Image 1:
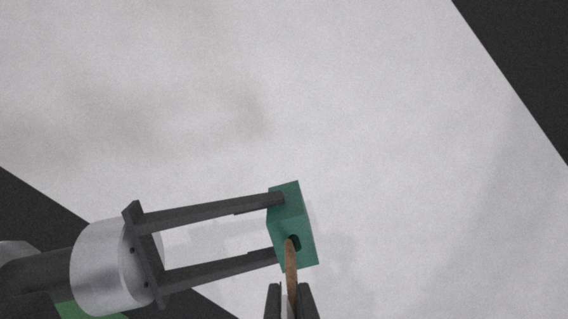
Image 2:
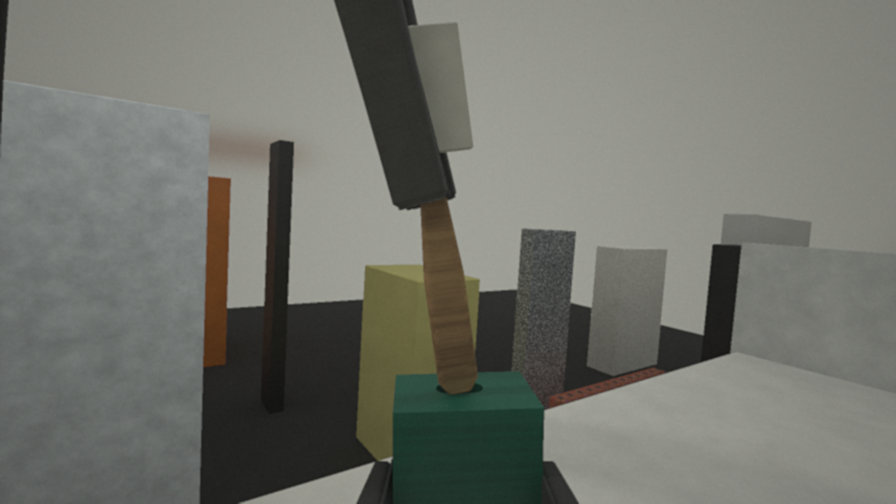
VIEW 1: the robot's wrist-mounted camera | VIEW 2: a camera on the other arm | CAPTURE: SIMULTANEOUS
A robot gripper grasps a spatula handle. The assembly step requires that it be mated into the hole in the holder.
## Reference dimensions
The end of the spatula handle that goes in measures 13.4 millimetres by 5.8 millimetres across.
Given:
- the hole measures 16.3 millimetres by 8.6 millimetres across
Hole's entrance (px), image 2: (459, 388)
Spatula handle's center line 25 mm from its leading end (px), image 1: (290, 261)
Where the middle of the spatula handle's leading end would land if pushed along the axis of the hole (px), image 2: (459, 392)

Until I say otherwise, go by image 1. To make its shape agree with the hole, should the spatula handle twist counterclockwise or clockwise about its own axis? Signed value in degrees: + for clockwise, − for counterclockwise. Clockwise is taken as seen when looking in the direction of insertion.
2

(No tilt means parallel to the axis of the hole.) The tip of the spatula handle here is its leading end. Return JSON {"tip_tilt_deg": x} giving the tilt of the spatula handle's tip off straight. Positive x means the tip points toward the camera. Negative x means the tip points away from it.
{"tip_tilt_deg": -8}

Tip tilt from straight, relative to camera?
8° away from the camera.
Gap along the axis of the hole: 0.7 mm
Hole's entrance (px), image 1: (294, 243)
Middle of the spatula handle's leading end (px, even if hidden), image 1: (289, 244)
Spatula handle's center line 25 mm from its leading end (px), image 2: (449, 317)
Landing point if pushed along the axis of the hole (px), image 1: (289, 244)
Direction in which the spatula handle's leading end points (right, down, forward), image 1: [0.00, -0.15, 0.99]

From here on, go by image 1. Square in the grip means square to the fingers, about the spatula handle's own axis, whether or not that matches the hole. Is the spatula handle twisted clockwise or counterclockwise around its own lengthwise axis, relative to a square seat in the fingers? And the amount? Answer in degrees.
18° counterclockwise
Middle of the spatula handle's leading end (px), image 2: (459, 390)

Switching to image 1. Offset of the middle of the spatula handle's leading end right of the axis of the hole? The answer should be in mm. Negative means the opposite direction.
-3.9

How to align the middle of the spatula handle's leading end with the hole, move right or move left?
Right
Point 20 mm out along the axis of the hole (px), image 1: (296, 259)
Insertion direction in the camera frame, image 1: [-0.03, -0.28, 0.96]
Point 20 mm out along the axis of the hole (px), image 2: (459, 330)
